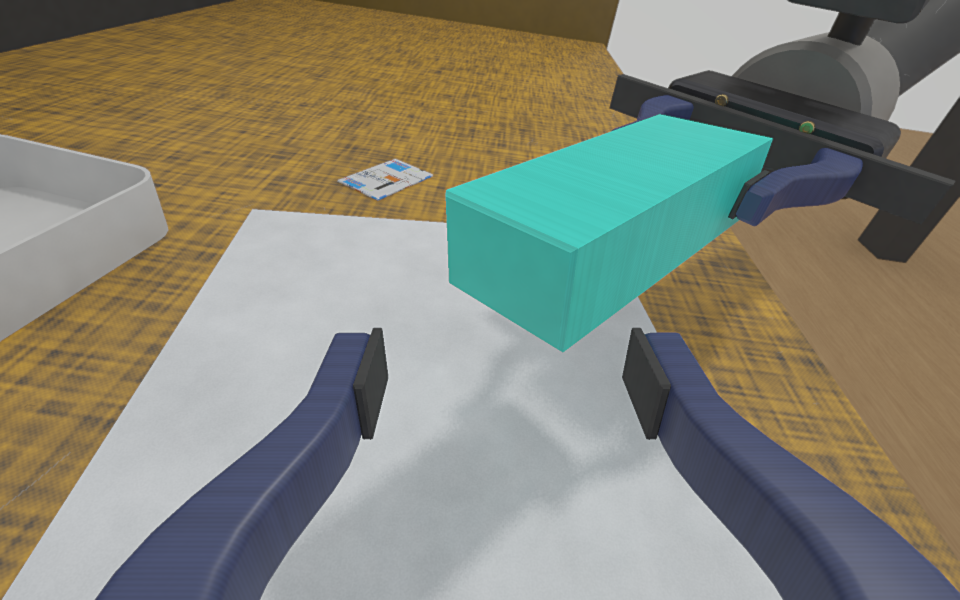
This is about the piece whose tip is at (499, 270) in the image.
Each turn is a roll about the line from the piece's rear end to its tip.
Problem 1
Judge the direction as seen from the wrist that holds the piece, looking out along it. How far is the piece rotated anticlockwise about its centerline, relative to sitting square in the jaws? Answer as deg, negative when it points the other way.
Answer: -6.8
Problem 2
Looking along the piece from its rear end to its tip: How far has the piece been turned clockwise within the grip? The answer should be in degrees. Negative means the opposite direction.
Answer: 6.8
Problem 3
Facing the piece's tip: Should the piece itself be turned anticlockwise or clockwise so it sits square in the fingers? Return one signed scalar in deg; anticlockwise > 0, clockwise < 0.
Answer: -6.8
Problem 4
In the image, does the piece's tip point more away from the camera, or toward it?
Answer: Toward
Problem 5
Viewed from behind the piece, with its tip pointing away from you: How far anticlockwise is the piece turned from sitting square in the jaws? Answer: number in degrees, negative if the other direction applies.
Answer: -6.8
